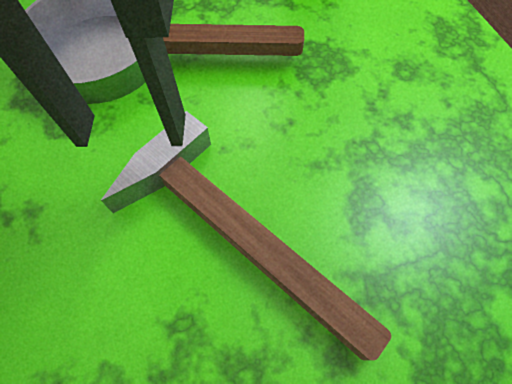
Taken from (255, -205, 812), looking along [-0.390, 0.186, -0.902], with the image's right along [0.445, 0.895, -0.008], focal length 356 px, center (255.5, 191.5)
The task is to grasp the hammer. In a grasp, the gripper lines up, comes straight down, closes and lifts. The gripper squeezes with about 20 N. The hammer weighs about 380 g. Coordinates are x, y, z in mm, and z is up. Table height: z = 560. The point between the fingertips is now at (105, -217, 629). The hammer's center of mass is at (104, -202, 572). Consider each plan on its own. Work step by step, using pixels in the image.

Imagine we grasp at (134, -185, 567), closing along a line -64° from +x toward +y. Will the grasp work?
Open fingertips: (189, 216) and (232, 168)
Their height above the table: 7 mm
Way in: clear.
The fingers overlap it by 11 mm from their tips.
Width at the pads: 22 mm
Once gripped, the pads press on it head-on.
Weight: about 380 g
Center of mass: (175, 167), 34 mm horizontally from the middle of where it's gripped
The pads can hold that.
Answer: Yes

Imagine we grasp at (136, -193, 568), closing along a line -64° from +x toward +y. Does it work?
Open fingertips: (180, 223) and (224, 174)
Their height above the table: 8 mm
Way in: clear.
The fingers overlap it by 11 mm from their tips.
Width at the pads: 23 mm
Once gripped, the pads press on it head-on.
Weight: about 380 g
Center of mass: (175, 167), 33 mm horizontally from the middle of where it's gripped
The pads can hold that.
Answer: Yes

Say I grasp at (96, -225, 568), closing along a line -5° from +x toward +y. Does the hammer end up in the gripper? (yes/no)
Open fingertips: (137, 147) and (153, 201)
Their height above the table: 8 mm
Way in: clear.
The fingers overlap it by 16 mm from their tips.
Width at the pads: 31 mm
Once gripped, the pads press on it about 5° from head-on.
Weight: about 380 g
Center of mass: (175, 167), 23 mm horizontally from the middle of where it's gripped
The pads can hold that.
Answer: yes
